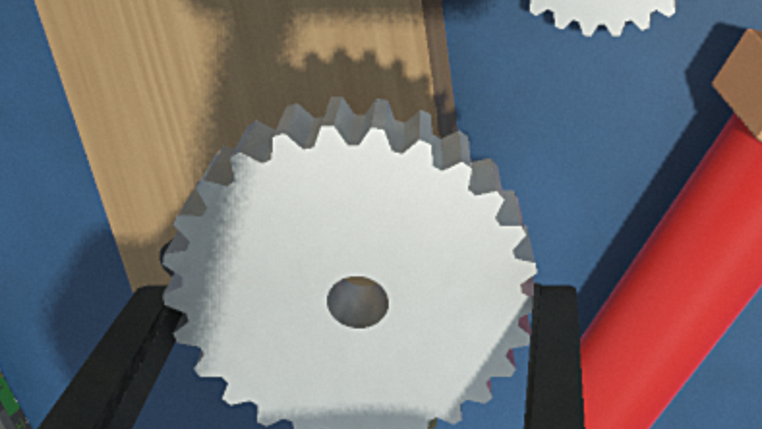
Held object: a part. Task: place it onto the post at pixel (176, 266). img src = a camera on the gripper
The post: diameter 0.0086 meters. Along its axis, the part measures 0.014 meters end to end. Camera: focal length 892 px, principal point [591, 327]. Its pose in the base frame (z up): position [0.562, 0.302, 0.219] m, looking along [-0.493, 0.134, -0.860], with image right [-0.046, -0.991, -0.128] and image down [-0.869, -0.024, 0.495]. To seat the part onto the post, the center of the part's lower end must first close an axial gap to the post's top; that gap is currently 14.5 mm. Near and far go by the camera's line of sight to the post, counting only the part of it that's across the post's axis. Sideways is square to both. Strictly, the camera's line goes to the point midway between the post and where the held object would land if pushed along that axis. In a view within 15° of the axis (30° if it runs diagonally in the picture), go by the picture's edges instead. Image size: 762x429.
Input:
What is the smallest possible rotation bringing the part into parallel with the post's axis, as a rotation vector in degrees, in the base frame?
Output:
[-16, 2, 0]

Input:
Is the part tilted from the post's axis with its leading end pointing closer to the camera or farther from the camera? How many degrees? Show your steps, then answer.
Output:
Leading end at [363, 261]
10 mm back along its center line: [359, 290]
If it were straight, that would be at [341, 289]
The difference has a component of 10.5 px closer to the camera
At about 5.39 px/mm, that's 10.5 / 5.39 = 1.9 mm
Its rear end leans asin(1.9 / 10) = 11° that way, so its leading end points farther from the camera
Final answer: 11° farther

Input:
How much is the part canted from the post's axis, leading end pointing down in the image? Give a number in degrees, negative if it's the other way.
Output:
-12

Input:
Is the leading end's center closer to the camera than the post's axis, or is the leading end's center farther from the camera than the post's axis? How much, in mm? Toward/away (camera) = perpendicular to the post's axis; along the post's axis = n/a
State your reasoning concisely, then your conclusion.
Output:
Leading end at [363, 261], post at [176, 266]
Gap along the axis ≈ 14.5 mm
Pushed straight on, it lands at [392, 226]
Its miss has a component of 175.4 px closer to the camera
Scale that way ≈ 4.48 px/mm
Offset = 175.4 / 4.48 = 39.2 mm
Final answer: 39.2 mm closer

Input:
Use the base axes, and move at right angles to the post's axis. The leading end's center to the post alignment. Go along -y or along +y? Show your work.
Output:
Move down in the image ≈ -21.4 mm, along [-0.77, -0.64, 0.00]
Move farther from the camera ≈ 39.2 mm, along [-0.64, 0.77, 0.00]
y: -21.4 × -0.64 + 39.2 × 0.77 = 43.9 mm
Final answer: +y
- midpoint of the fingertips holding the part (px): [361, 294]
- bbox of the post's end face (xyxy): [163, 253, 189, 278]
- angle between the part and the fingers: 15°
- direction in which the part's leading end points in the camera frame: [-0.15, -0.51, 0.85]
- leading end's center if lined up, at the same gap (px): [132, 302]
